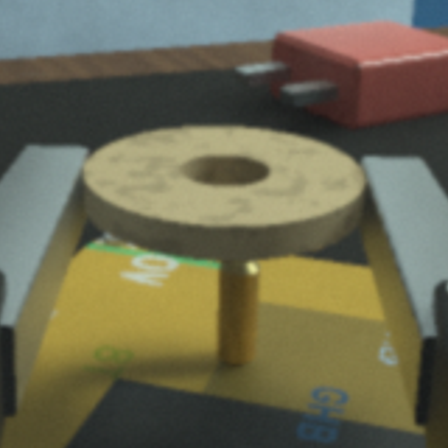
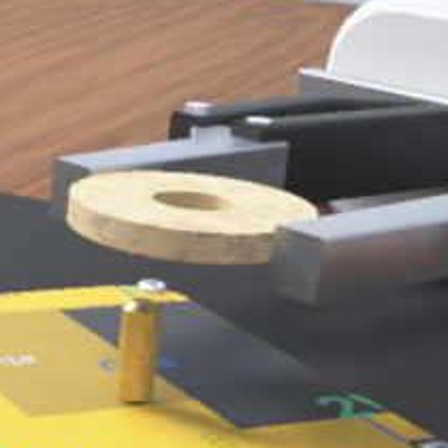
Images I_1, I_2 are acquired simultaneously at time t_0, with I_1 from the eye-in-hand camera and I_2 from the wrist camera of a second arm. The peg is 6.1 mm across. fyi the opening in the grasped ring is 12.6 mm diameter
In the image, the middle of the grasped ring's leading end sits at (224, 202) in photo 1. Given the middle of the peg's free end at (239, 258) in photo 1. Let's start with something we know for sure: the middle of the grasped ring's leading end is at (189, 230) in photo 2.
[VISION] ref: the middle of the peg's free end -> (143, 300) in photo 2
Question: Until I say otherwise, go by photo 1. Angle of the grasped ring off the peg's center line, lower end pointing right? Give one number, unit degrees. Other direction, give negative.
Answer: 0
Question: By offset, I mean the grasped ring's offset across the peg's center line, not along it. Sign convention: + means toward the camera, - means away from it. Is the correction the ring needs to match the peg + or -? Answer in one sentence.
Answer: The correction is -.
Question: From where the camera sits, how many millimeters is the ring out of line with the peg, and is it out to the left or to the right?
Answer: 2.6 mm, to the left
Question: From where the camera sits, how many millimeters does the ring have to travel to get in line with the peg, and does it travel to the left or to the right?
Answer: 2.6 mm, to the right
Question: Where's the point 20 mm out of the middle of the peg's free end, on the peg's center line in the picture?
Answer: (245, 130)
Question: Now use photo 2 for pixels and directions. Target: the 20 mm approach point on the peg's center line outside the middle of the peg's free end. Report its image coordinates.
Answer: (155, 177)
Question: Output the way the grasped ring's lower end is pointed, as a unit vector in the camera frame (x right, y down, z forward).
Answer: [-0.06, 0.96, 0.28]
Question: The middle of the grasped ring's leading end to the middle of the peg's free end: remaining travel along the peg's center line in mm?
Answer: 11.4 mm
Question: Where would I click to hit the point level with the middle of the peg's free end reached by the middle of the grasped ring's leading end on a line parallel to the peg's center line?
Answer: (182, 299)
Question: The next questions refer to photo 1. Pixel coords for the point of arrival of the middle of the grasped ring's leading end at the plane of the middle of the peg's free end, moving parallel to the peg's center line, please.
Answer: (221, 276)
